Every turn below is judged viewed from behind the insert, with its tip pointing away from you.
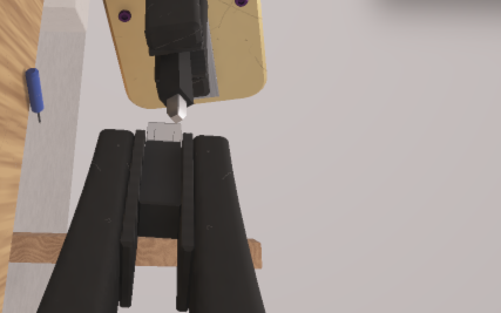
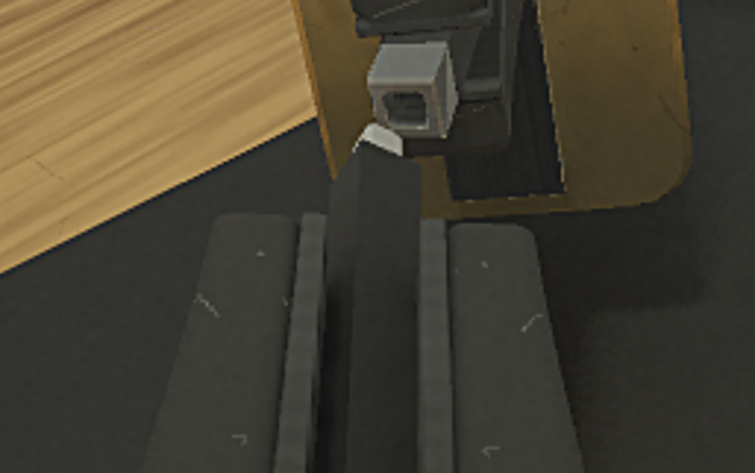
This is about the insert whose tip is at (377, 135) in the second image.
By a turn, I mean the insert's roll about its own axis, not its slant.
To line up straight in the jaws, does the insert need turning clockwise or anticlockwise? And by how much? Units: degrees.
anticlockwise, 26°

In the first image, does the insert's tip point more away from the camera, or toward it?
toward

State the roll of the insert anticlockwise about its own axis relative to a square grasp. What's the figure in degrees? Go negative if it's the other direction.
-26
